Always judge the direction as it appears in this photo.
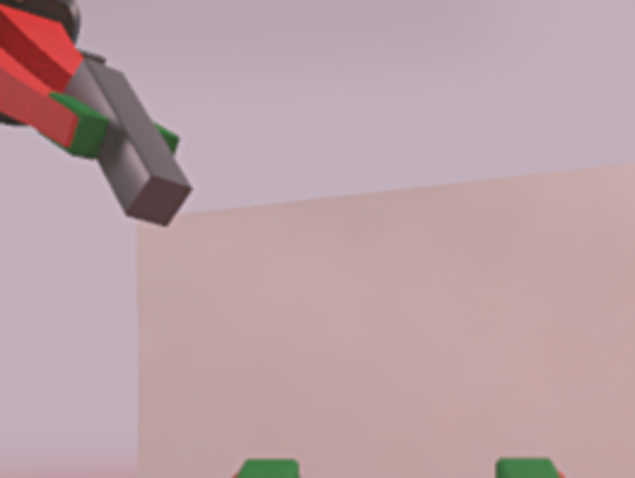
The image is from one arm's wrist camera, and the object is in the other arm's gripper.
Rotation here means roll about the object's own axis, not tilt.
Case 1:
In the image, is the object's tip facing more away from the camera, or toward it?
Toward

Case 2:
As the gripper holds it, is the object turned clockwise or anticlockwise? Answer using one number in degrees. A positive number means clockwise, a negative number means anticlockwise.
+4
